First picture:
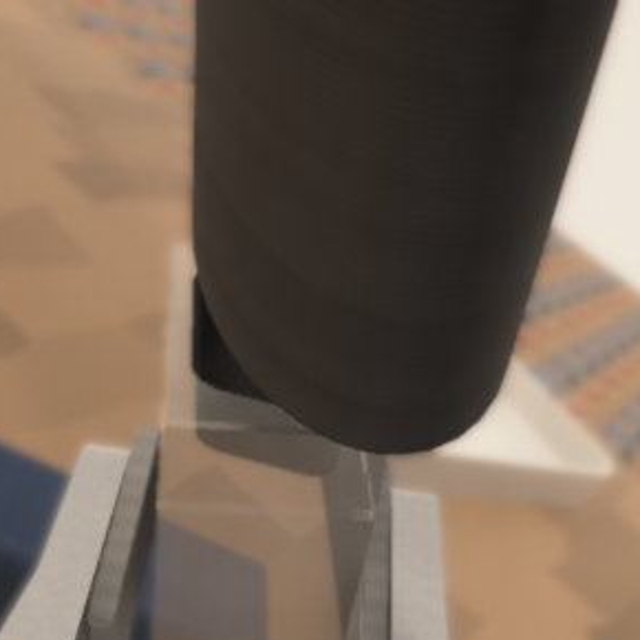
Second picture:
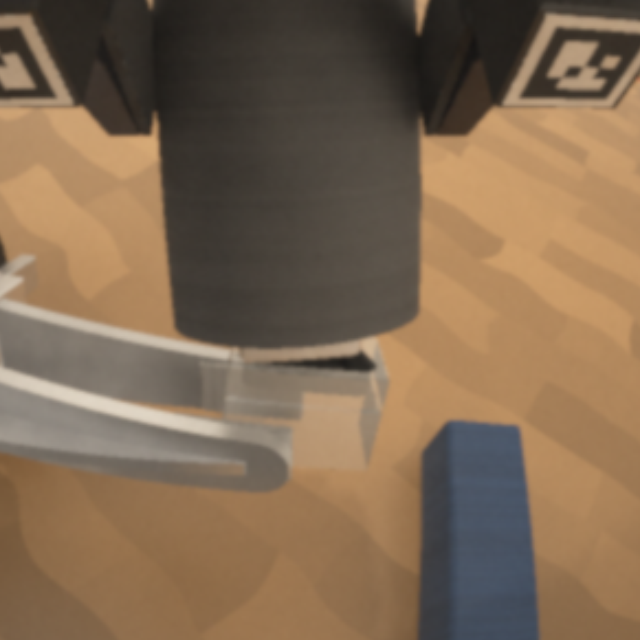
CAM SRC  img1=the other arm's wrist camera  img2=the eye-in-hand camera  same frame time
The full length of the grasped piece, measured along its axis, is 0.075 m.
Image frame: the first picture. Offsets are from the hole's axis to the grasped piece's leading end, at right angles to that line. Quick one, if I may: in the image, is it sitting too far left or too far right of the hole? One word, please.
right
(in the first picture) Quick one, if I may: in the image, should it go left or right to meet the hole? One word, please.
left
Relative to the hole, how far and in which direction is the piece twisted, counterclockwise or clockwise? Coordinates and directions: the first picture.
It's twisted 4° counterclockwise.
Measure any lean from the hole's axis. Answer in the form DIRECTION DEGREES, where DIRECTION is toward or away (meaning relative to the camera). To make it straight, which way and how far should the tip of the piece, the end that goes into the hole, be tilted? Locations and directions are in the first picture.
toward 10
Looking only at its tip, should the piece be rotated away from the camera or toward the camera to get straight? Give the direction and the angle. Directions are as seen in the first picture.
Toward the camera, 10°
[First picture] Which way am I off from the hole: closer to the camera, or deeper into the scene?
Closer to the camera.
